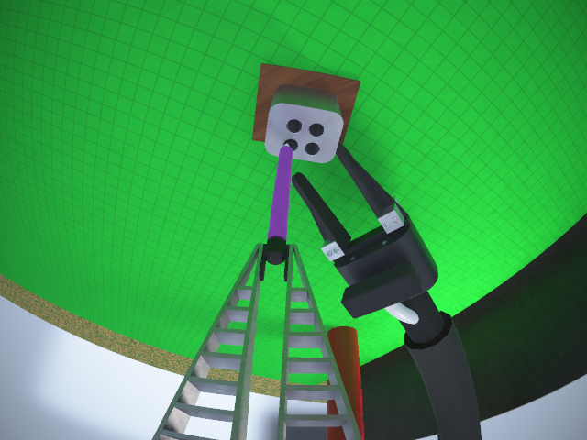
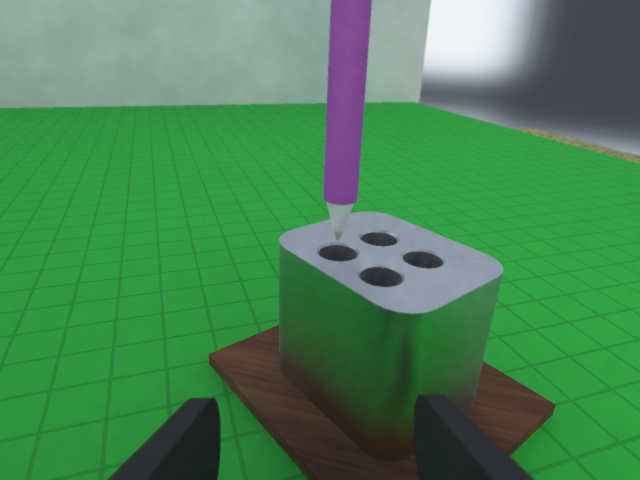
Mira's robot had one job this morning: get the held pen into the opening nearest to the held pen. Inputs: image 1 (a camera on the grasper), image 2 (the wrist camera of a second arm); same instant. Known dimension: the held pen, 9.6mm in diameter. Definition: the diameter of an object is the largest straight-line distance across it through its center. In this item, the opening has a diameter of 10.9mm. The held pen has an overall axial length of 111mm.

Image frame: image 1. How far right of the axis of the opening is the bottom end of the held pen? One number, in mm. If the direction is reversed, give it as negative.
-3
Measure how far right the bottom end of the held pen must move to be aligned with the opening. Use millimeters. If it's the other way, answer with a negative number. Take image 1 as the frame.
3
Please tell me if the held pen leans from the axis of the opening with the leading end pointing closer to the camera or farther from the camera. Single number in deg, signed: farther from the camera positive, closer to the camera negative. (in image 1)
-0.1
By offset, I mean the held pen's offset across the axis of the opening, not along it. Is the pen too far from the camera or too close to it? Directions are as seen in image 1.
Too close to the camera, by 3 mm.
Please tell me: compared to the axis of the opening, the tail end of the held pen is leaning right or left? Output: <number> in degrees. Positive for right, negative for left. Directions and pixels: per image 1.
-0.1
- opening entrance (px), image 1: x=290, y=145
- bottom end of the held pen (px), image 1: x=287, y=143
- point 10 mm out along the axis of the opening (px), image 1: x=290, y=152
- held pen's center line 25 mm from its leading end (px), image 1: x=285, y=160
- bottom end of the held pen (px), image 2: x=337, y=239
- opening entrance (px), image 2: x=338, y=251
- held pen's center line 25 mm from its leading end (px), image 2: x=342, y=153
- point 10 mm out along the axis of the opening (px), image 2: x=339, y=218
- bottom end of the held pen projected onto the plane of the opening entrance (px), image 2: x=337, y=245
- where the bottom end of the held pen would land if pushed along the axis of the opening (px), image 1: x=287, y=142
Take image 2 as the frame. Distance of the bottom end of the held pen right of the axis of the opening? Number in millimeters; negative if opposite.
0
